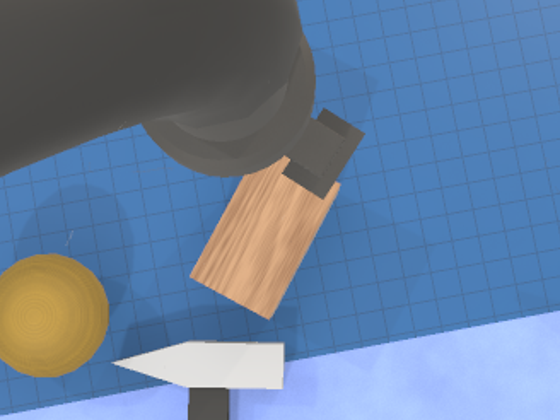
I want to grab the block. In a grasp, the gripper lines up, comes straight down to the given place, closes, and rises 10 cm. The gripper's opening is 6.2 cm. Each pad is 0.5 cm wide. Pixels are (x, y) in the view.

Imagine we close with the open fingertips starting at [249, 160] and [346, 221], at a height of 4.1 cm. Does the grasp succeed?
Yes
